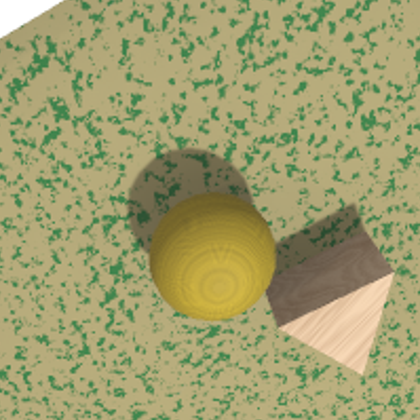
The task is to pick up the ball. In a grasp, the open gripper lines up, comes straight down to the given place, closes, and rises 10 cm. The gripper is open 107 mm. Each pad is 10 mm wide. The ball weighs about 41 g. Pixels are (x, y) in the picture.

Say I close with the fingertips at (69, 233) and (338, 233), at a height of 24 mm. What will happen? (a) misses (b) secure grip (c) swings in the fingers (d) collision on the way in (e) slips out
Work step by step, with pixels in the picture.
Way in: clear.
The fingers overlap it by 26 mm from their tips.
Width at the pads: 49 mm
Once gripped, the pads press on it about 10° from head-on.
Weight: about 41 g
Center of mass: (211, 257), 10 mm horizontally from the middle of where it's gripped
The pads can hold that.
Answer: b
